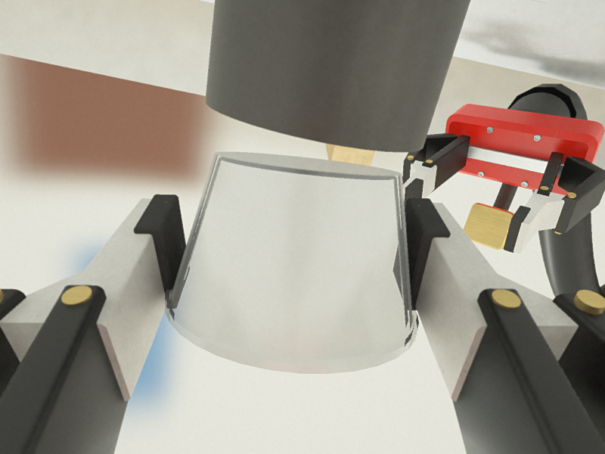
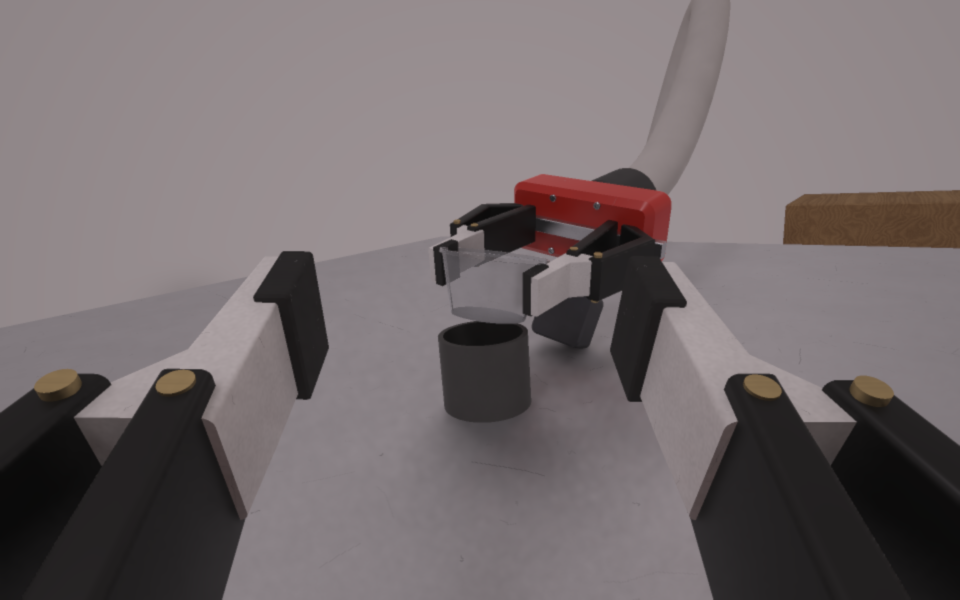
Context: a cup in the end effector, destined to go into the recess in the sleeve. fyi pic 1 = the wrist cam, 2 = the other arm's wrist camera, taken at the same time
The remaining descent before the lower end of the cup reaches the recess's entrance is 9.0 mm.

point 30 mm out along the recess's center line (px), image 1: (292, 232)
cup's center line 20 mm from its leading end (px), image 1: (299, 243)
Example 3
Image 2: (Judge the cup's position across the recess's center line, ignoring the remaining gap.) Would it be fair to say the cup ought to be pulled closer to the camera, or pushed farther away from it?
pulled
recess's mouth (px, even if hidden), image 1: (315, 120)
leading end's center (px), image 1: (308, 162)
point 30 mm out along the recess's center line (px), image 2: (479, 281)
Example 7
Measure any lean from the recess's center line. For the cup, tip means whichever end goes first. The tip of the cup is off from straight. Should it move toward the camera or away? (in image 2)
away
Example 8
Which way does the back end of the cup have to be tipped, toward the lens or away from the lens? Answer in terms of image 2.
Toward the lens
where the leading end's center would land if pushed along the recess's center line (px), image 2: (488, 330)
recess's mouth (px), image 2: (482, 332)
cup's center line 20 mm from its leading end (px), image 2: (491, 281)
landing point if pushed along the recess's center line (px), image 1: (316, 124)
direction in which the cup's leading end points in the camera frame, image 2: [-0.11, 0.98, 0.15]
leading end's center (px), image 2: (487, 315)
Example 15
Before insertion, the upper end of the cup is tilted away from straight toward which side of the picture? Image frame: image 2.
Right
